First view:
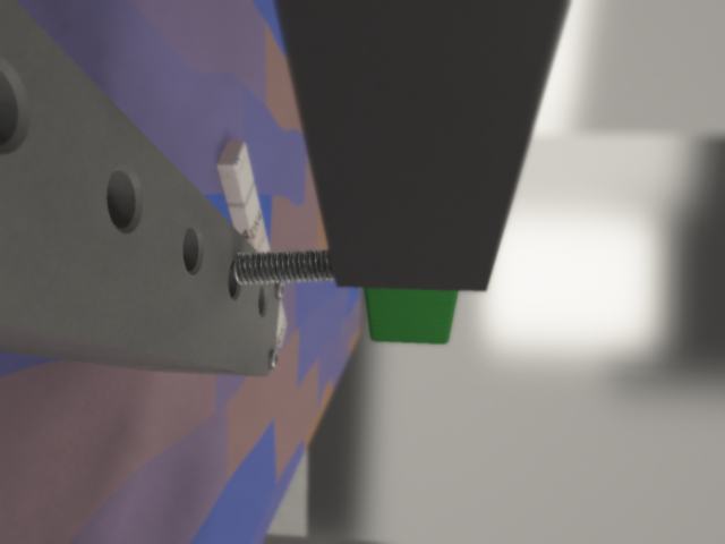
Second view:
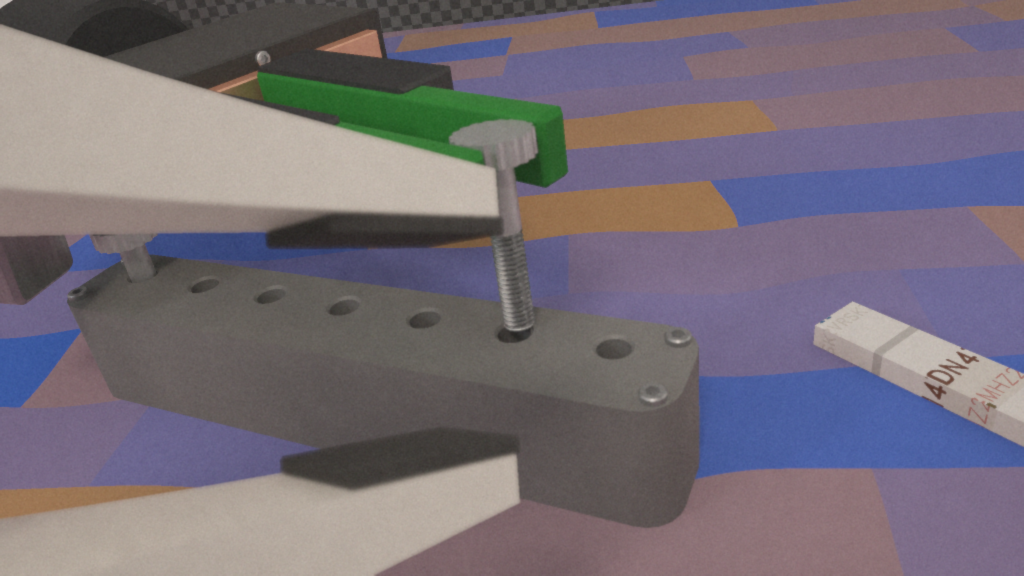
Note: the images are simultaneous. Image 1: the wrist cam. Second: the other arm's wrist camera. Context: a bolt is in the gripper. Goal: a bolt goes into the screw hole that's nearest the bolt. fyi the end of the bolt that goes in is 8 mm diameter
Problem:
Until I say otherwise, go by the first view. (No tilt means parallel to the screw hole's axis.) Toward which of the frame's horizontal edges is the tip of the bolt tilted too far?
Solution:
Toward the bottom edge
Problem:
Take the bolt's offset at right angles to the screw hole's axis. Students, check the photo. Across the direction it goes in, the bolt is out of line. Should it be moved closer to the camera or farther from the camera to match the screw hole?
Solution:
Closer
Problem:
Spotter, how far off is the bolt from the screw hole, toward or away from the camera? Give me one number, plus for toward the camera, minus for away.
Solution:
-0.9 mm
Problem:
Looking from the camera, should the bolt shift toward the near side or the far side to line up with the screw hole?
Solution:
Near side
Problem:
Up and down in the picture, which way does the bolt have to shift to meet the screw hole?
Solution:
Down
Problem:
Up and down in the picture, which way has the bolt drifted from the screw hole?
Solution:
Up
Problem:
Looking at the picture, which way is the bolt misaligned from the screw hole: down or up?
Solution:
Up
